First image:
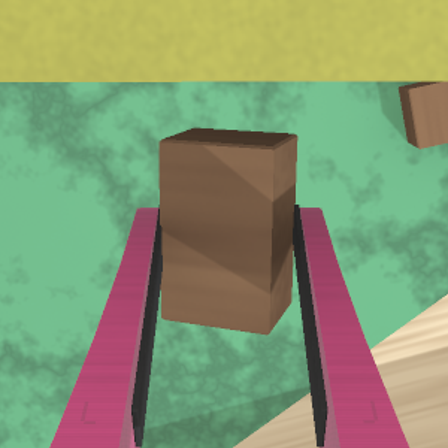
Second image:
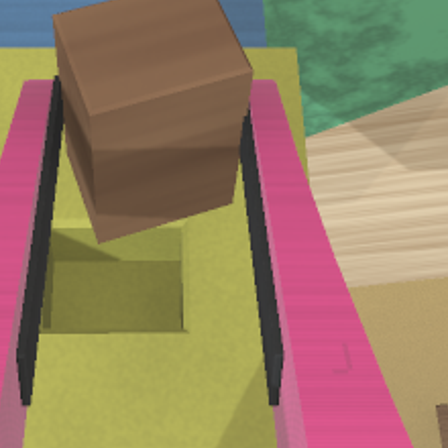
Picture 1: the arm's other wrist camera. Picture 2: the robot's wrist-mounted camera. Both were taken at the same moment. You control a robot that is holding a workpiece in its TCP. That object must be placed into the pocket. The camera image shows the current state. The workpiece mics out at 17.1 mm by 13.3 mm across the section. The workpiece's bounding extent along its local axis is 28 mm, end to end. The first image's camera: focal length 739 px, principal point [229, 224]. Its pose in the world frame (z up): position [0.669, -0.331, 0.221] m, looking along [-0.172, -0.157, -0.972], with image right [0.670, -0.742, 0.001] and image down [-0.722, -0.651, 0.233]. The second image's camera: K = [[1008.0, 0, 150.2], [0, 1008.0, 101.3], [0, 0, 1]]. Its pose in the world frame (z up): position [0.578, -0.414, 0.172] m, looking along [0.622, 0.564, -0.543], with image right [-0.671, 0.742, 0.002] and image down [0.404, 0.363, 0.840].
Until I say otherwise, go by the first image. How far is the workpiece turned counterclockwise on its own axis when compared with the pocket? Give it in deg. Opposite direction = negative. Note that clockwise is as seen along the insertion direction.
19
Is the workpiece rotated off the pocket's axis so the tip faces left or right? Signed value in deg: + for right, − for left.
1
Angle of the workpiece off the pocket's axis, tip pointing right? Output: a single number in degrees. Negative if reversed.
1
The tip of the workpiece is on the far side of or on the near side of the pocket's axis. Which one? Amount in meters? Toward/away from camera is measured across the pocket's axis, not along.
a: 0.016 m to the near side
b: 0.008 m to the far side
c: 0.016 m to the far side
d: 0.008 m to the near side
b
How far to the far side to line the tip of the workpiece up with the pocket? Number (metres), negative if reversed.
-0.008
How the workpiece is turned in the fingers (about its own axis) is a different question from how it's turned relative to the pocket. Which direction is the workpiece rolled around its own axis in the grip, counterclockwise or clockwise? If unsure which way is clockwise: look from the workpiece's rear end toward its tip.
Counterclockwise
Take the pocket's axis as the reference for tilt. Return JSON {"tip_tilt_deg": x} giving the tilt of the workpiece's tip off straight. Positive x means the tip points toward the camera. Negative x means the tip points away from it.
{"tip_tilt_deg": 2}
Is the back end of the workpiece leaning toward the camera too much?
No
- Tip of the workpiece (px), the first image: [230, 136]
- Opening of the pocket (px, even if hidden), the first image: [264, 65]
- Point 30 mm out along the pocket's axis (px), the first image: [262, 280]
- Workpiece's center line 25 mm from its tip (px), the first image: [228, 295]
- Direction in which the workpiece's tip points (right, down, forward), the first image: [0.01, -0.96, -0.27]
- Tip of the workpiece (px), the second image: [148, 179]
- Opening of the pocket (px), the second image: [113, 274]
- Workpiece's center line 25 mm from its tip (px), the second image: [150, 56]
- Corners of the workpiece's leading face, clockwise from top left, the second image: [66, 155], [194, 119], [232, 205], [98, 245]
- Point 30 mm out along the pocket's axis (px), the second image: [104, 158]
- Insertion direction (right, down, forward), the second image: [0.00, 0.54, 0.84]
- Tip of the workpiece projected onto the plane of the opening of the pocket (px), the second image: [148, 217]
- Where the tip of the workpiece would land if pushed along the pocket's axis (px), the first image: [230, 63]
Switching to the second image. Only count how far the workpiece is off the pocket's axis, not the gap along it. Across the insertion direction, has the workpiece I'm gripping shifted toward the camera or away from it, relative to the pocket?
It has shifted away from the camera.
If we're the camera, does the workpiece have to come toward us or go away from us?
toward us
